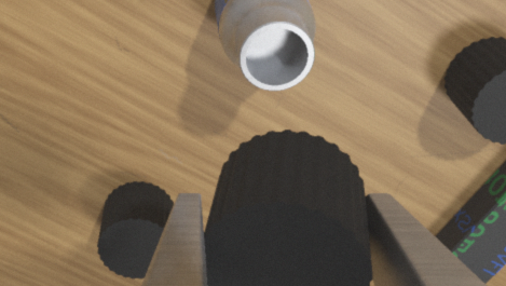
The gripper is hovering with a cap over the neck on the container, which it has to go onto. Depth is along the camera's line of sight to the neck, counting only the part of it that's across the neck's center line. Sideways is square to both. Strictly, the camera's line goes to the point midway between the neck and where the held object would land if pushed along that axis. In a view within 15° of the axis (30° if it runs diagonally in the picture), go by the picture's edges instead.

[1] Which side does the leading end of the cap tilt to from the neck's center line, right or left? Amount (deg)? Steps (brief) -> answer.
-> Leading end at (289, 192)
20 mm back along its center line: (282, 270)
If it were straight, that would be at (311, 273)
The difference has a component of 26.7 px left
At about 6.93 px/mm, that's 26.7 / 6.93 = 3.9 mm
Its back end leans asin(3.9 / 20) = 11° that way, so its leading end points right
Answer: 11° right
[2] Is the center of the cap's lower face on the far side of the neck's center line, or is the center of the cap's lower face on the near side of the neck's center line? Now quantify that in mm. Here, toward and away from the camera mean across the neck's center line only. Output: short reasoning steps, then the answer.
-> Leading end at (289, 192), neck at (276, 57)
Gap along the axis ≈ 43.9 mm
Pushed straight on, it lands at (259, 82)
Its miss has a component of 18.6 px to the far side
Scale that way ≈ 3.85 px/mm
Offset = 18.6 / 3.85 = 4.8 mm
Answer: 4.8 mm to the far side
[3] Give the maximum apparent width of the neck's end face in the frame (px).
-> 77
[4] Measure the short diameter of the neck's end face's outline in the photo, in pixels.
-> 68
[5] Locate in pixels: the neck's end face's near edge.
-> (266, 24)
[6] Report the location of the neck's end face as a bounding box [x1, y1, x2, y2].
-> [238, 21, 315, 91]
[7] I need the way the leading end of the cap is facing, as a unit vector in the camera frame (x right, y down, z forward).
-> [0.24, -0.45, 0.86]
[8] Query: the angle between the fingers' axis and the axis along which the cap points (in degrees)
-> 12
